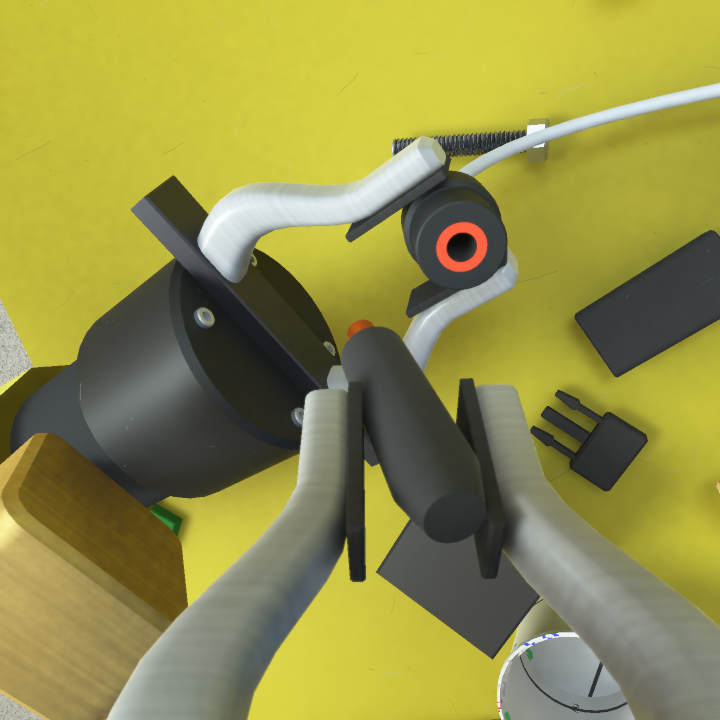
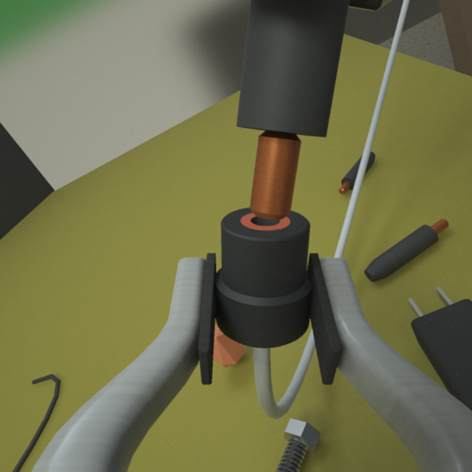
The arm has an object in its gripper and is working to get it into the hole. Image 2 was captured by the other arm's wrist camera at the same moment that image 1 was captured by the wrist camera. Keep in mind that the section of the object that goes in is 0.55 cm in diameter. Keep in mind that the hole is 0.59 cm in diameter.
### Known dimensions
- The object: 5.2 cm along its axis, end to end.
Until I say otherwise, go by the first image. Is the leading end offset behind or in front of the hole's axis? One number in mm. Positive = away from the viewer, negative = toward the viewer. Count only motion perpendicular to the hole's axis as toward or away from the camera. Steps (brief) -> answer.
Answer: The first image: leading end at [360, 331], hole at [461, 247]
The second image: leading end at [268, 216], hole at [265, 220]
Let g be the gap along the axis, d the offset away from the first image's camera, and s the offset to the right in the first image
s ≈ -21.9 mm
In the first image it looks 5.0 mm out along the axis: 0.32 g + 0.91 d + 0.27 s = 5.0
In the second image it looks 0.6 mm out along the axis: 0.93 g - 0.12 d + 0.35 s = 0.6
Solving: g = 10.0 mm, d = 8.5 mm
=> 8.5
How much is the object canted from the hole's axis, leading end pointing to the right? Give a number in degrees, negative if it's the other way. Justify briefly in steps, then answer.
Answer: Leading end at [360, 331]
50 mm back along its center line: [448, 504]
If it were straight, that would be at [360, 512]
The difference has a component of 86.7 px to the right
At about 8.69 px/mm, that's 86.7 / 8.69 = 10.0 mm
Its back end leans asin(10.0 / 50) = 12° that way, so its leading end points to the left
=> -12
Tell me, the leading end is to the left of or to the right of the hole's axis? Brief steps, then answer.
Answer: Leading end at [360, 331], hole at [461, 247]
Gap along the axis ≈ 10.0 mm
Pushed straight in, it lands at [360, 311]
Its miss has a component of 111.8 px to the left
Scale that way ≈ 5.1 px/mm
Offset = 111.8 / 5.1 = 21.9 mm
=> Left
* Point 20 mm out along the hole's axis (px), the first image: [479, 283]
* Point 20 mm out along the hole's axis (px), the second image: [268, 116]
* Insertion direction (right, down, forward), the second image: [0.00, 0.91, 0.41]
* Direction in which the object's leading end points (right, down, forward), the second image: [-0.12, 0.96, 0.25]
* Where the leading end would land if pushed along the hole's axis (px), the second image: [266, 281]
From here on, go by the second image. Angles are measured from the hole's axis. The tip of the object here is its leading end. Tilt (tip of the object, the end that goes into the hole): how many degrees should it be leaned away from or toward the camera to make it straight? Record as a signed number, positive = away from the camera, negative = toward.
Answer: 10°
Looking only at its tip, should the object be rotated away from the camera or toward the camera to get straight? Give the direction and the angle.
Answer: Away from the camera, 10°
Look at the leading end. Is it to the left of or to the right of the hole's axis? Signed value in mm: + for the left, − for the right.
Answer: -0.6
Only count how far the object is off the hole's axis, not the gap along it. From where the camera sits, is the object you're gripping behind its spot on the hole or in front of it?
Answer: In front
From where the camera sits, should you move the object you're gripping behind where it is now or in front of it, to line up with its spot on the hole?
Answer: Behind
